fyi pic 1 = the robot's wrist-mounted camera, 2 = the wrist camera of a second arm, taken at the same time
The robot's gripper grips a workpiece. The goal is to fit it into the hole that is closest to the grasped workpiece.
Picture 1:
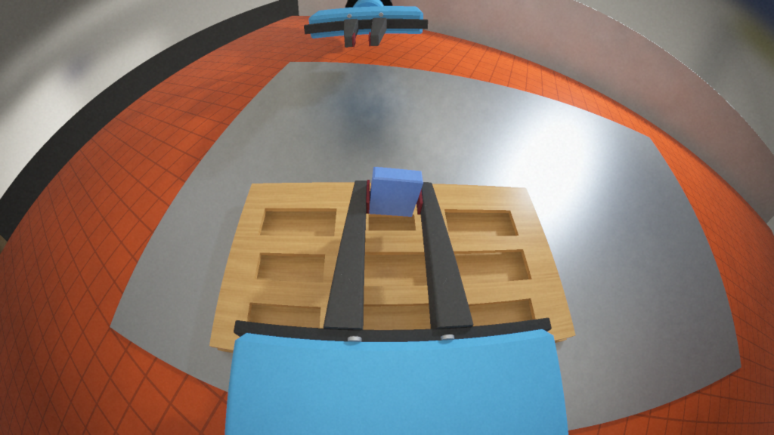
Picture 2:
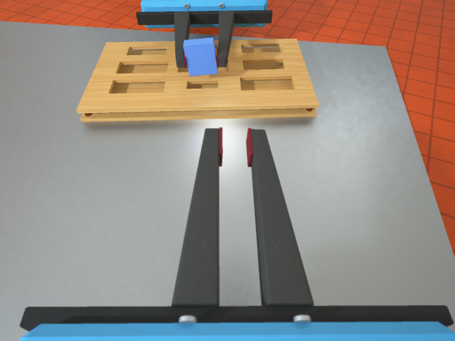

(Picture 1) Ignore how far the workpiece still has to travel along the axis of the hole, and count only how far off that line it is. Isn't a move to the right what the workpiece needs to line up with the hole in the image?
Yes
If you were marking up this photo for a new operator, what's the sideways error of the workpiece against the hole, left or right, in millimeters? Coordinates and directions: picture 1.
Left, 1.9 mm
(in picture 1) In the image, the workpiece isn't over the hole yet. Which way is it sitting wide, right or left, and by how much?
Left, 1.9 mm
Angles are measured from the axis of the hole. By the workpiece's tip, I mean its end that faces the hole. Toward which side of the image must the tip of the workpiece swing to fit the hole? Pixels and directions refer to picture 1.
Right
